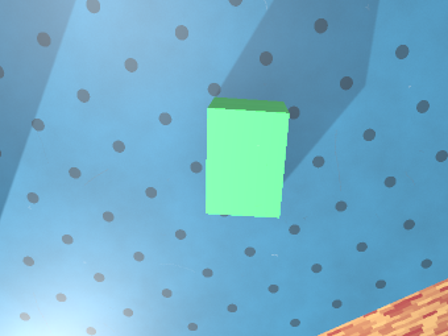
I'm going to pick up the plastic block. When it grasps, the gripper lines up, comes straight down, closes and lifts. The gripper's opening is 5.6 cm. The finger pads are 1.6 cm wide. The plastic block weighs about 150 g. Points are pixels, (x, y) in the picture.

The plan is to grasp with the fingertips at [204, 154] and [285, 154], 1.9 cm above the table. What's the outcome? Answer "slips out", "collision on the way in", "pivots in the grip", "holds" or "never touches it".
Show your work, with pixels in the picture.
Way in: clear.
The fingers overlap it by 3.2 cm from their tips.
Width at the pads: 4.8 cm
Once gripped, the pads press on it head-on.
Weight: about 150 g
Center of mass: [246, 155], 0.1 cm horizontally from the middle of where it's gripped
The pads can hold that.
Answer: holds
